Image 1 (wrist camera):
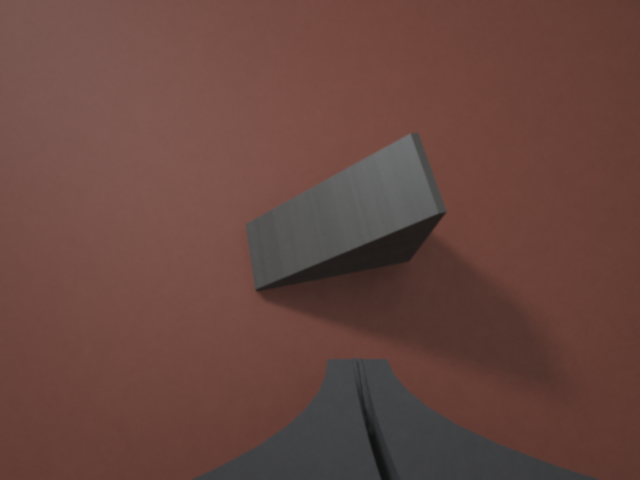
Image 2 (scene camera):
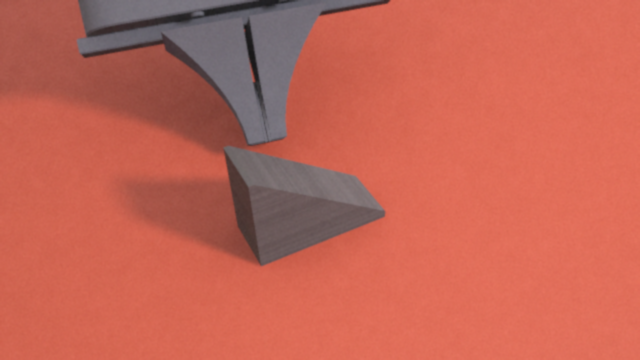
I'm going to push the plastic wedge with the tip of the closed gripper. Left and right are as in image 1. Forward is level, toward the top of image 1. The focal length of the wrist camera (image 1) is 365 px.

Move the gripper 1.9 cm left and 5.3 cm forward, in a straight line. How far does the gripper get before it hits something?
About 2.5 cm
